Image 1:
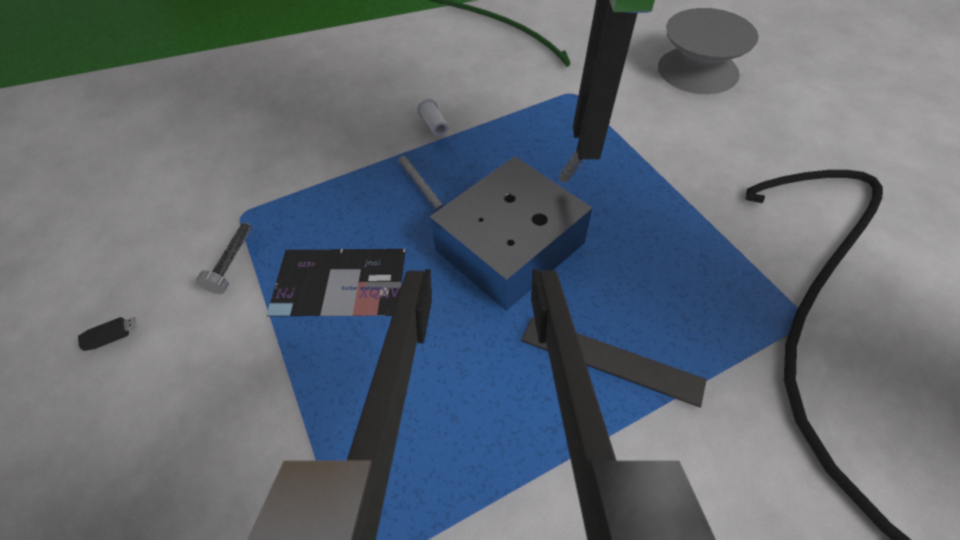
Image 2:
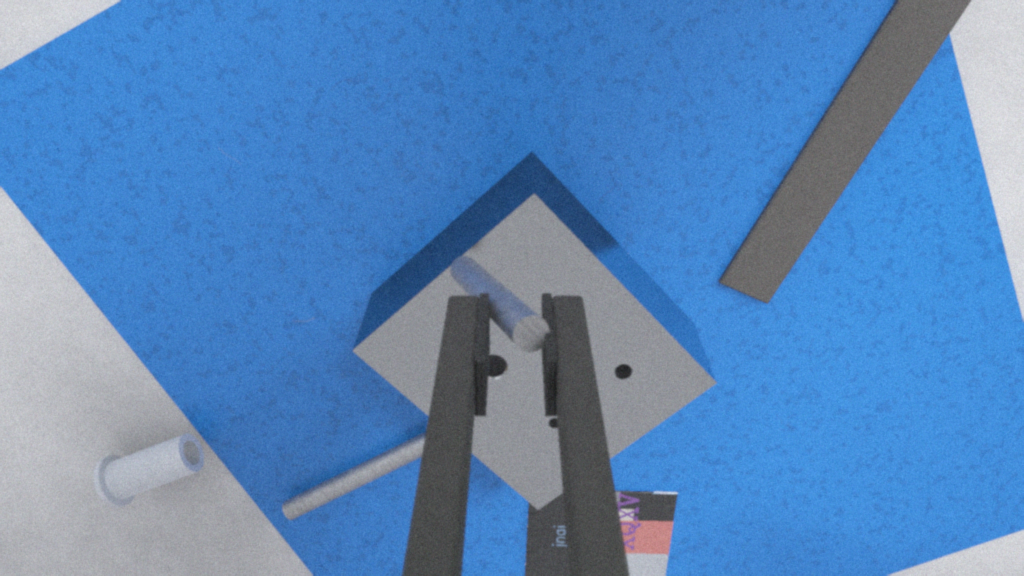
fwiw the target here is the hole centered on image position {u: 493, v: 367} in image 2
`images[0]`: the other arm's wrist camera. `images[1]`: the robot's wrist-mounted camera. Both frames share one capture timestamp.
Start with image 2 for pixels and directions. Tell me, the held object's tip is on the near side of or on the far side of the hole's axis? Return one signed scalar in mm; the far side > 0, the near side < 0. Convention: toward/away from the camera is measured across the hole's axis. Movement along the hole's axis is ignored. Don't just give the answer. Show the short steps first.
Image 2: tip at (464, 269), hole at (493, 367)
Image 1: tip at (564, 177), hole at (509, 198)
Let g be the gap along the axis, d the offset away from image 2's camera, and s the offset to the right in image 2
s ≈ -10.0 mm
In image 2 it looks -24.7 mm out along the axis: 0.53 g + 0.85 d + 0.03 s = -24.7
In image 1 it looks 13.6 mm out along the axis: 0.68 g + 0.01 d - 0.73 s = 13.6
Solving: g = 9.8 mm, d = -34.8 mm
Answer: -34.8

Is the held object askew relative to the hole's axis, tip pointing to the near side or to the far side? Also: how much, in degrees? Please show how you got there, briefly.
Tip at (464, 269)
50 mm back along its center line: (514, 318)
If it were straight, that would be at (451, 373)
The difference has a component of 52.0 px to the near side
At about 4.24 px/mm, that's 52.0 / 4.24 = 12.3 mm
Its rear end leans asin(12.3 / 50) = 14° that way, so its tip points to the far side
Answer: 14 degrees to the far side

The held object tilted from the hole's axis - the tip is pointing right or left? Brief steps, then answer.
Tip at (464, 269)
50 mm back along its center line: (514, 318)
If it were straight, that would be at (451, 373)
The difference has a component of 59.2 px right
At about 4.9 px/mm, that's 59.2 / 4.9 = 12.1 mm
Its rear end leans asin(12.1 / 50) = 14° that way, so its tip points left
Answer: left

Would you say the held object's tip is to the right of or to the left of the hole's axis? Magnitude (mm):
10.0 mm left

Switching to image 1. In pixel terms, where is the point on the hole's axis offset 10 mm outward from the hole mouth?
(510, 187)

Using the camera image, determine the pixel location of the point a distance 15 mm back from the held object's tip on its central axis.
(572, 165)

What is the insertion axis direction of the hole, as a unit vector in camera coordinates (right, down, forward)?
[0.03, 0.58, 0.82]

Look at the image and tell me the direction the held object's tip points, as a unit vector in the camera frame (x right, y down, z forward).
[-0.20, 0.33, 0.92]

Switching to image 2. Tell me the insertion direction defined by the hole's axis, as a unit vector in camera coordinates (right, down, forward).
[0.00, -0.45, 0.89]

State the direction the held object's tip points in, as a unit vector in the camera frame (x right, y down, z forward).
[-0.26, -0.22, 0.94]

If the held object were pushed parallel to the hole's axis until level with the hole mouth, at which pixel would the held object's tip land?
(466, 253)

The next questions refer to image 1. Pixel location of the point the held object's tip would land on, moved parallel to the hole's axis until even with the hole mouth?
(562, 188)
